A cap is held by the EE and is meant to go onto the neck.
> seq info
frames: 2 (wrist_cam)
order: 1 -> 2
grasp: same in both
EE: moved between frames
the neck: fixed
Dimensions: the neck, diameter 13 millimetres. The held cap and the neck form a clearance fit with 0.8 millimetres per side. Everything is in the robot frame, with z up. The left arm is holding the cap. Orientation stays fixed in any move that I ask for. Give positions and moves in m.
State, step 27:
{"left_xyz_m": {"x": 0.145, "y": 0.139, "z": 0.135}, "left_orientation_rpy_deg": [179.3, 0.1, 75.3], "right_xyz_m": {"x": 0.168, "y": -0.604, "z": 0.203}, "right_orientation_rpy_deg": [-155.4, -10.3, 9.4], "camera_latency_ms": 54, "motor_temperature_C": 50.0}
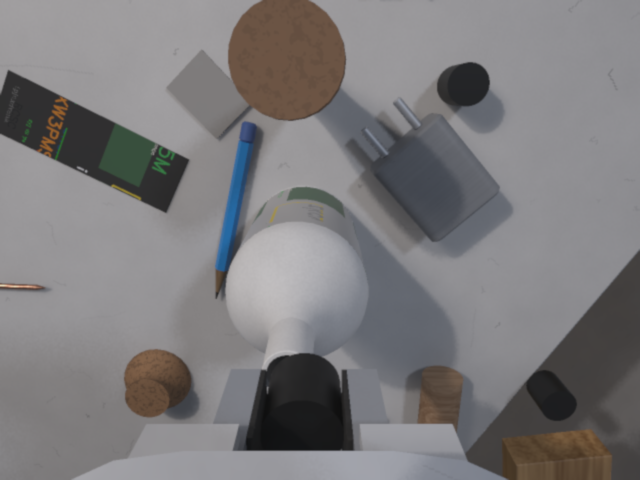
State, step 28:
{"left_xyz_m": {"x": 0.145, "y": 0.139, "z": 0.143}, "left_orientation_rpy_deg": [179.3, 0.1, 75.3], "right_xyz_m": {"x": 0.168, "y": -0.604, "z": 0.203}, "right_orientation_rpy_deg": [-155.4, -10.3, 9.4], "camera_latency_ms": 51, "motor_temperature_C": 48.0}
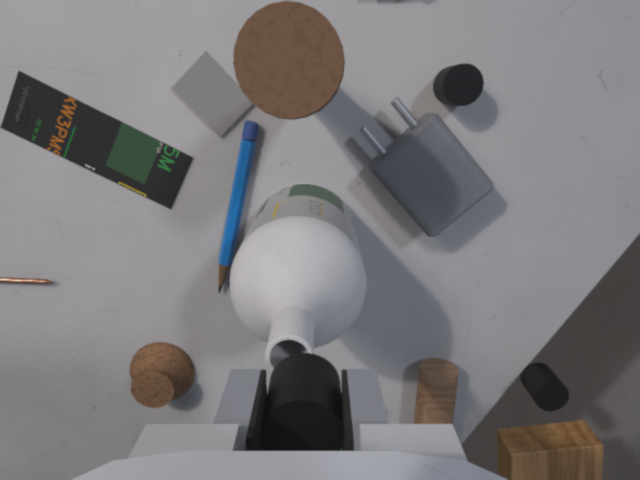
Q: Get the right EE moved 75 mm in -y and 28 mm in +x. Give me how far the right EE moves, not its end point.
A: {"x": 0.028, "y": -0.075, "z": 0.000}
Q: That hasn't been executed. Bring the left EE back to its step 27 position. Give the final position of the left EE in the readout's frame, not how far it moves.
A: {"x": 0.145, "y": 0.139, "z": 0.135}
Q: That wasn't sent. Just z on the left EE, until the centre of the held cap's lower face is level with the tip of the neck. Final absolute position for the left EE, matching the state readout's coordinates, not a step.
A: {"x": 0.145, "y": 0.139, "z": 0.134}
